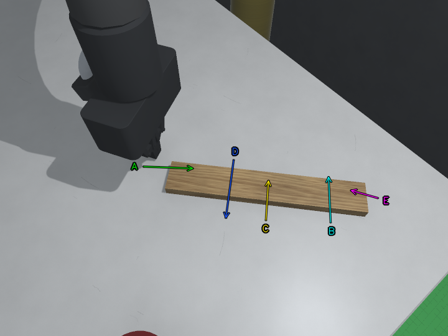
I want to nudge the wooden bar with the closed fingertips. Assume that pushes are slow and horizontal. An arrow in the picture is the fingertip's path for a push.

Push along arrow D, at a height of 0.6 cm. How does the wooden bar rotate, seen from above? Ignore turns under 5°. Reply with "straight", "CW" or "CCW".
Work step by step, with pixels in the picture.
The push goes from (233, 160) to (225, 217).
In the picture, it goes mostly down.
The center of mass is at (265, 187).
The push's line passes left of the center of mass.
Pushing down, left of the center of mass, turns it counterclockwise.
Answer: CCW
